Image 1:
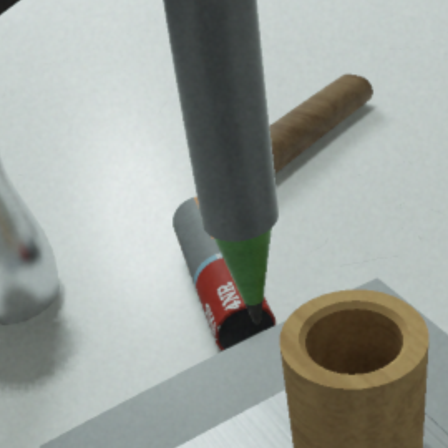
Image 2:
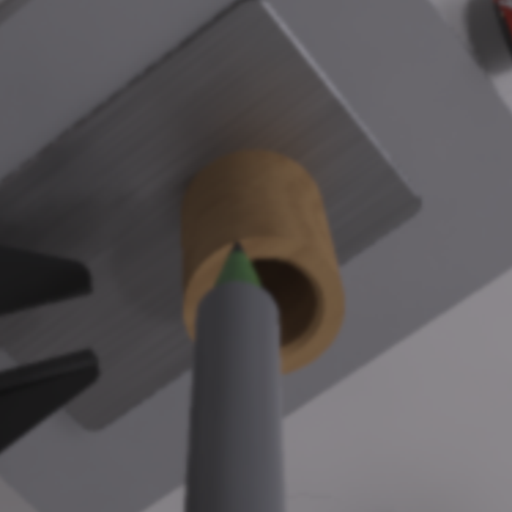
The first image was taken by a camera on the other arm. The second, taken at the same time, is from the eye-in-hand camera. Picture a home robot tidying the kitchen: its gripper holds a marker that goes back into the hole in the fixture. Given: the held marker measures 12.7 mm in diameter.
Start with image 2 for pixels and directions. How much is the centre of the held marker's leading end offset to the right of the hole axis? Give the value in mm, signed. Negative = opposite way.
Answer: -3.3
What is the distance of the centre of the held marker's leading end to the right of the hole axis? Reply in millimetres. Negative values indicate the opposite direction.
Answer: -3.3
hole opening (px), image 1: [354, 335]
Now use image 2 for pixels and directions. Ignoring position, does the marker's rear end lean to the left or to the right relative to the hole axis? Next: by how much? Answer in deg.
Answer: left, 3 deg
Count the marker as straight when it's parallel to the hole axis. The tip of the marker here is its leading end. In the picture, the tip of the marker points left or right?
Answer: right
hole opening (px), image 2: [264, 308]
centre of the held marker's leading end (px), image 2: [237, 244]
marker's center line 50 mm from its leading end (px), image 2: [235, 416]
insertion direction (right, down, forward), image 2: [-0.03, -0.47, 0.88]
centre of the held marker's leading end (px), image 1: [257, 321]
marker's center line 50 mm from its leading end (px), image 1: [219, 74]
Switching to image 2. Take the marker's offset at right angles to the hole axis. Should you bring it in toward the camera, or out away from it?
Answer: Out away from it
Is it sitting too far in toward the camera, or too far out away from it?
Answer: Too far in toward the camera
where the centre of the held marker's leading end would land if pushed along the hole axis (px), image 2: [234, 222]
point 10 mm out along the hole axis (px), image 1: [352, 295]
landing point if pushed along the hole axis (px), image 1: [262, 354]
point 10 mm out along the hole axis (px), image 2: [268, 338]
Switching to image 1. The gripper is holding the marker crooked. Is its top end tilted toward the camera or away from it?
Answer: toward
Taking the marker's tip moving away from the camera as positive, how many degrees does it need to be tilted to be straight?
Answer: -3°
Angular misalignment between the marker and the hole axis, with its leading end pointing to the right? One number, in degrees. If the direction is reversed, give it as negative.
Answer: 1
